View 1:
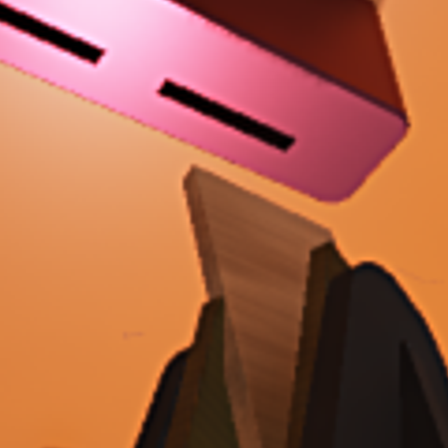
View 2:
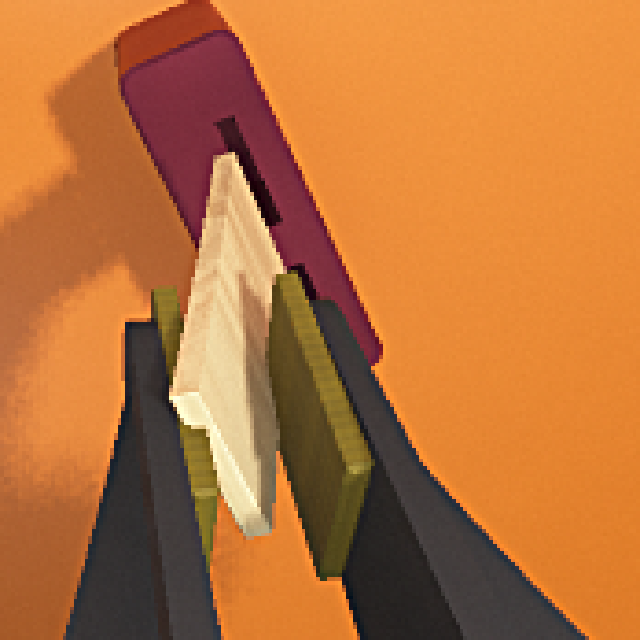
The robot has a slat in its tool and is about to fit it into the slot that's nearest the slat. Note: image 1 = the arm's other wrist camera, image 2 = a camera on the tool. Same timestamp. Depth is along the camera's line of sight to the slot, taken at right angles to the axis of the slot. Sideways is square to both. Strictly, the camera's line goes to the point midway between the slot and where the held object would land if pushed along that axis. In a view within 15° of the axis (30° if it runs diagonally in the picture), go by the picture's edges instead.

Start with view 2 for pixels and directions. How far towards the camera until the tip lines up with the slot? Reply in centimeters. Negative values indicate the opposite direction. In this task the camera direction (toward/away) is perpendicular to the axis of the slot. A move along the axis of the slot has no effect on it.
-0.18
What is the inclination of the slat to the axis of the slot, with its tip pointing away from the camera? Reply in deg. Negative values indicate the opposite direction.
-1
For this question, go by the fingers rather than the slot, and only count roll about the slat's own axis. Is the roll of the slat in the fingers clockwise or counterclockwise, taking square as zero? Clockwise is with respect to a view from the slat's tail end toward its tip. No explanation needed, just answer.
counterclockwise
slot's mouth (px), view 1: [228, 116]
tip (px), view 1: [258, 205]
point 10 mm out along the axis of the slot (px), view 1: [232, 167]
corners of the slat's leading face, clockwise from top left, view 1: [193, 162], [330, 228], [319, 244], [181, 179]
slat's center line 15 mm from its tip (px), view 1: [282, 279]
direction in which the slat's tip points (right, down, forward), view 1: [-0.26, -0.47, 0.84]
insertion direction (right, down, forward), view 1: [-0.15, -0.63, 0.76]
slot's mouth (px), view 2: [249, 173]
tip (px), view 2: [250, 214]
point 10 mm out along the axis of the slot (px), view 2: [261, 197]
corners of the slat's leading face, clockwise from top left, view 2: [215, 157], [233, 151], [284, 268], [266, 274]
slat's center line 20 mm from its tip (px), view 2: [243, 297]
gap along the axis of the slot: 1.78 cm
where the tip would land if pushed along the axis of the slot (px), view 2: [231, 169]
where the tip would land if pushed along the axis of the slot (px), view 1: [249, 111]
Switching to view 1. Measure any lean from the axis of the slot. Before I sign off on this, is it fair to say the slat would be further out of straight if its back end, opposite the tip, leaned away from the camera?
No
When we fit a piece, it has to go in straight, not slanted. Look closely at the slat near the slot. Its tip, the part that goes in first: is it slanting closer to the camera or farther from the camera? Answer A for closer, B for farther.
B
